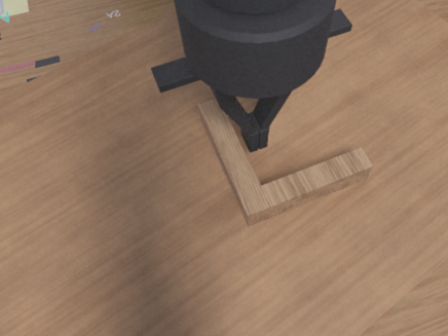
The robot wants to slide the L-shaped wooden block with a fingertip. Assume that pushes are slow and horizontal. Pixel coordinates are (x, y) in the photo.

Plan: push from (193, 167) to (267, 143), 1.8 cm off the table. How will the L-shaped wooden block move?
It slides, and turns clockwise by about 15° (seen from above).
